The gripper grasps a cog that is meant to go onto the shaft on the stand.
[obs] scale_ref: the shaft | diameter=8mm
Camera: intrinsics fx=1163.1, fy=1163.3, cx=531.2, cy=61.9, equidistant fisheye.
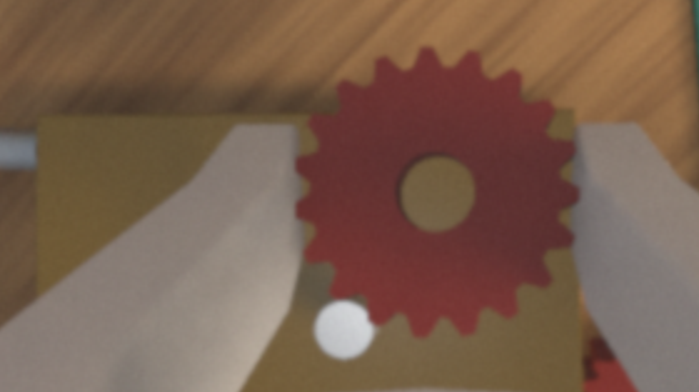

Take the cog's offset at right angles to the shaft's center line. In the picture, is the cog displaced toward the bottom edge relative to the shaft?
No
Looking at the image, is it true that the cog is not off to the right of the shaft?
No
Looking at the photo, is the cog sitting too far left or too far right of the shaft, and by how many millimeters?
Too far right, 13.5 mm
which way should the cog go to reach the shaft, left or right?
left
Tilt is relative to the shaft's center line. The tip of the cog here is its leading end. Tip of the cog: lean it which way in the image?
Left
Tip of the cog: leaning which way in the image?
Right
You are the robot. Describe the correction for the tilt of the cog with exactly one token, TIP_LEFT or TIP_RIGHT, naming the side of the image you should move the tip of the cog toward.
TIP_LEFT
